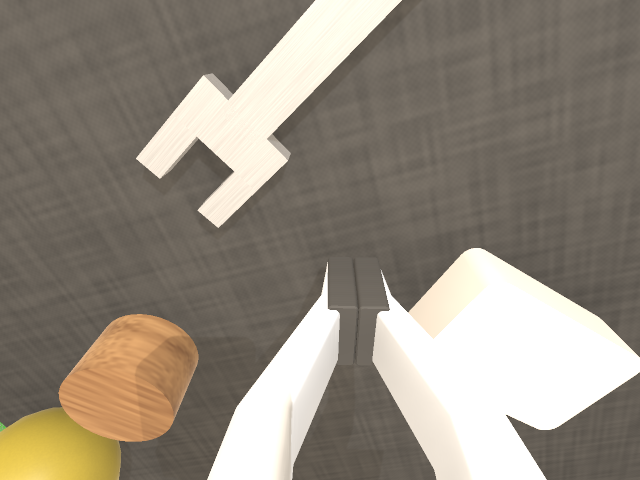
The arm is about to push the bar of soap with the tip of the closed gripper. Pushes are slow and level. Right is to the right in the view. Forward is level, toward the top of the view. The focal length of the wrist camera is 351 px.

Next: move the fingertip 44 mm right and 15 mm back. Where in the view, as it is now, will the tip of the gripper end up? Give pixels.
[459, 315]

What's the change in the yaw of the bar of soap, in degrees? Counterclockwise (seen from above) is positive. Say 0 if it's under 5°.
0

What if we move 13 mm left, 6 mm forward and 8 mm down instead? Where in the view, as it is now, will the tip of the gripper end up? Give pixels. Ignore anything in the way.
[318, 259]
